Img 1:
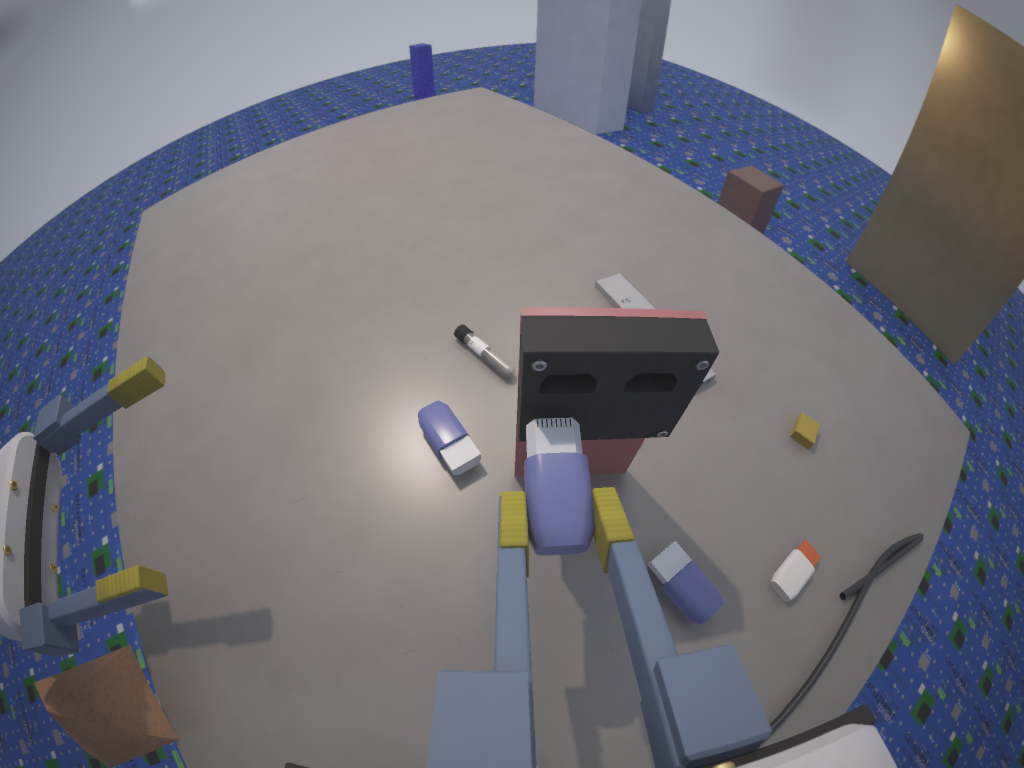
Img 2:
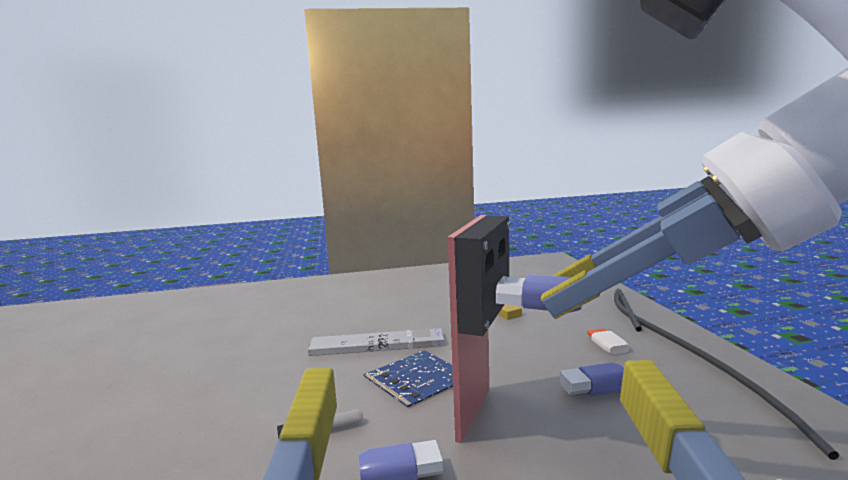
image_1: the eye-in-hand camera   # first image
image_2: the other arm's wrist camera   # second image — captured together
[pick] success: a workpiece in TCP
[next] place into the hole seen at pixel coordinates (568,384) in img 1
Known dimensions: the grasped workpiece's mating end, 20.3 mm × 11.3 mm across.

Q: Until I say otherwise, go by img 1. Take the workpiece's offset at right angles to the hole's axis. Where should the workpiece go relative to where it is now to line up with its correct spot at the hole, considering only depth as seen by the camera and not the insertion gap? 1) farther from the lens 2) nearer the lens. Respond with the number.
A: 2

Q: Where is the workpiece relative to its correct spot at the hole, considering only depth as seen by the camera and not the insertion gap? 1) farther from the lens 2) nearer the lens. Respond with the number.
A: 1

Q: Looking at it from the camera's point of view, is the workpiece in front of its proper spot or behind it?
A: behind

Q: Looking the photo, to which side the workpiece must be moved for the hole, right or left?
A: Right

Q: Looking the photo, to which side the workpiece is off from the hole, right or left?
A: Left
